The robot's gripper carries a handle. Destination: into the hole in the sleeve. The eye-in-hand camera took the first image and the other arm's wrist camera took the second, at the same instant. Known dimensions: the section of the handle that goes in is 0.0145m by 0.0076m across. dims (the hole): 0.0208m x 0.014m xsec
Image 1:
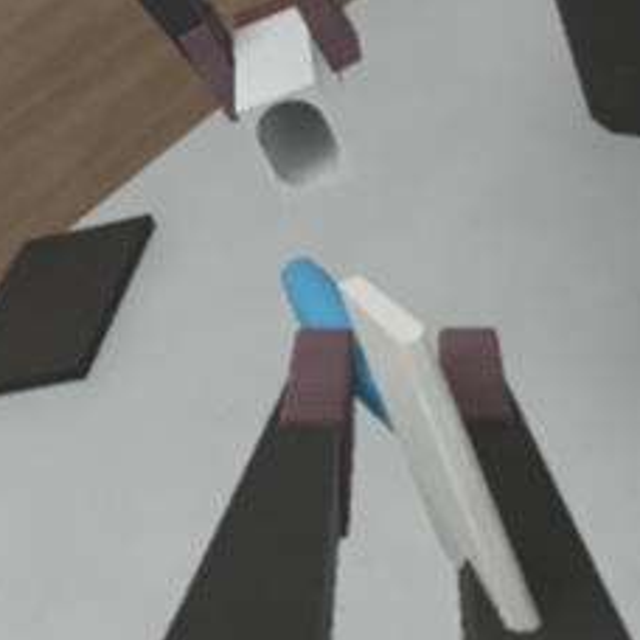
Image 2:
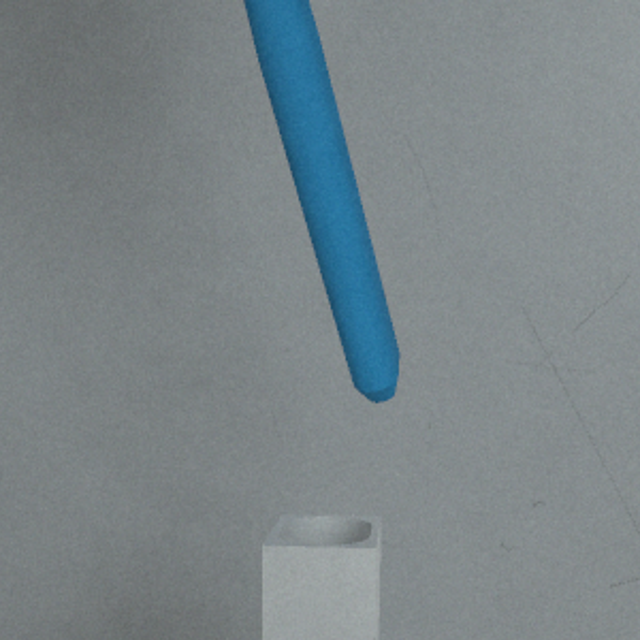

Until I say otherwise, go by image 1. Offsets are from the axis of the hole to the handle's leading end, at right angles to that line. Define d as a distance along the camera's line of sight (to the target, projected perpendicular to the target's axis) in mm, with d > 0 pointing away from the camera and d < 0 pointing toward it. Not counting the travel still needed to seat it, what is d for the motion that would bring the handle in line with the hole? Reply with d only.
-20.7
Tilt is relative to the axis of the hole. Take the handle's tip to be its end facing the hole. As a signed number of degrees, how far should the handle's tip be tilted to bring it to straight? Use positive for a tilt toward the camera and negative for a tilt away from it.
+30°
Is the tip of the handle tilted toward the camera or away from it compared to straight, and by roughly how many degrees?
Away from the camera, 30°
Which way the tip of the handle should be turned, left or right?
It should be turned to the right.
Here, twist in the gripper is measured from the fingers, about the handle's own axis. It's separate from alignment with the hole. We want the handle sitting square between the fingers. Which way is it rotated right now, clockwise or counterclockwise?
Right now it's rotated counterclockwise, by 21°.
